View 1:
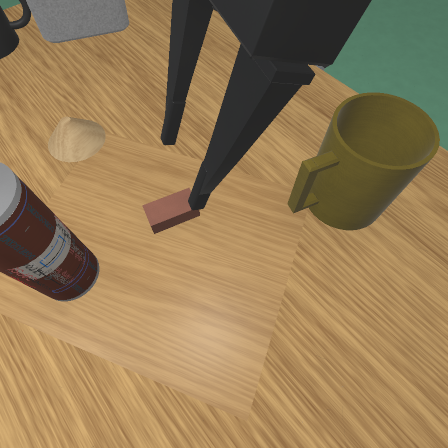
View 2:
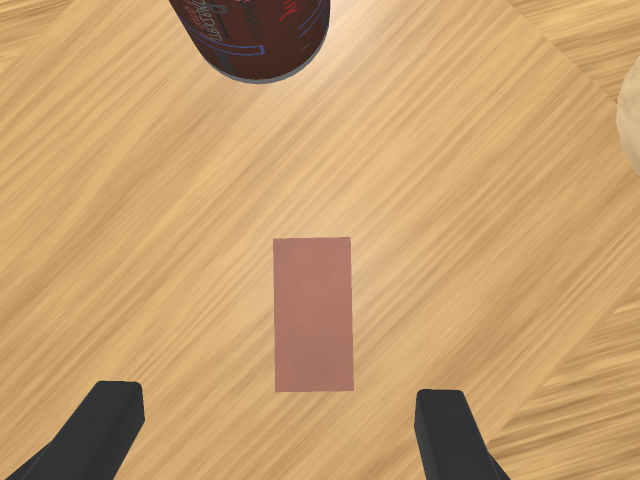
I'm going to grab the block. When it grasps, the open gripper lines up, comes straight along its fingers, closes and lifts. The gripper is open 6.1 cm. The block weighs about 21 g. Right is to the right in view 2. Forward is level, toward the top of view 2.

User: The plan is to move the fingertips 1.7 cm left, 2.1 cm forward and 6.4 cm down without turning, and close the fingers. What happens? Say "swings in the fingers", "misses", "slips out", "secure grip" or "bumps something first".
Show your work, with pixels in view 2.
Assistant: Open fingertips: [160, 294] and [335, 298]
Their height above the table: 0.9 cm
Way in: a finger hits the block at [352, 326].
Answer: bumps something first

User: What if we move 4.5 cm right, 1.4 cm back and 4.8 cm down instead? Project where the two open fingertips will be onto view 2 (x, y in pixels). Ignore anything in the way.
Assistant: [337, 411] and [533, 416]

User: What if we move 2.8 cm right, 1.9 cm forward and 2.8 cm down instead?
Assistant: [279, 310] and [498, 315]
